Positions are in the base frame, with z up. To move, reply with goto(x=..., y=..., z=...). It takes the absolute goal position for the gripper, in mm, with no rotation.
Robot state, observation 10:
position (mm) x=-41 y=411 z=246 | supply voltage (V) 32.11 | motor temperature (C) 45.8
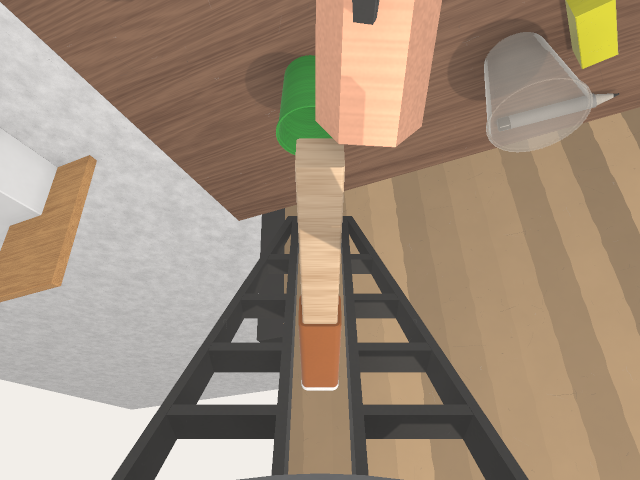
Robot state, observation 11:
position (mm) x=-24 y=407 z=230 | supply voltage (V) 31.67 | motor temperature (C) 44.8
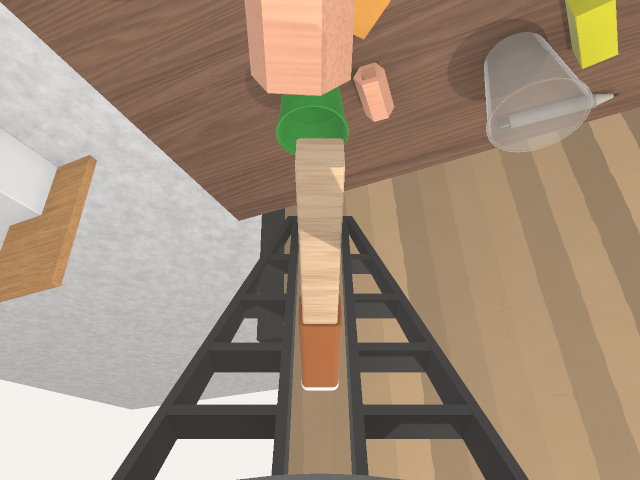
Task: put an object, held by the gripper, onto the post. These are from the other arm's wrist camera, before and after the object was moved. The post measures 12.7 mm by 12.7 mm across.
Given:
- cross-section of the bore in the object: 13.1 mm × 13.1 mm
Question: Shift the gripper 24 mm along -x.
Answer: goto(x=-48, y=407, z=230)
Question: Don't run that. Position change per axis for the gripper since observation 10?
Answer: x=17 y=-4 z=-16
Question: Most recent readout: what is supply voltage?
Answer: 31.67 V
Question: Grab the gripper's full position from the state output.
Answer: x=-24 y=407 z=230
